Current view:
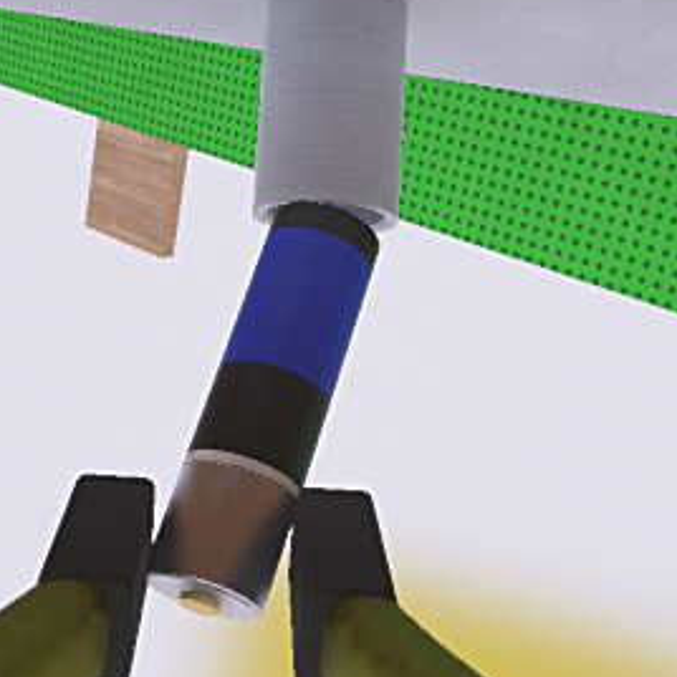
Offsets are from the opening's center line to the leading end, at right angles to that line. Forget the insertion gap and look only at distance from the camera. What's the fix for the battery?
Move it away from the camera.
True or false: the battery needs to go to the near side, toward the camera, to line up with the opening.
False
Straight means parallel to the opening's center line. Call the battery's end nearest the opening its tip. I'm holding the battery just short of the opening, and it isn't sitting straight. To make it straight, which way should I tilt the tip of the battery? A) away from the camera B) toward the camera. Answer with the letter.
B
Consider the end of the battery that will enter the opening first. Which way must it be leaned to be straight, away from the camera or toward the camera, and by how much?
Toward the camera, 17°
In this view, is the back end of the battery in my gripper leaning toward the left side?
Yes
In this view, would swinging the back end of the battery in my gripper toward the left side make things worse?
Yes
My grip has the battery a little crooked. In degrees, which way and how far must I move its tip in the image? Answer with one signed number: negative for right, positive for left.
14°
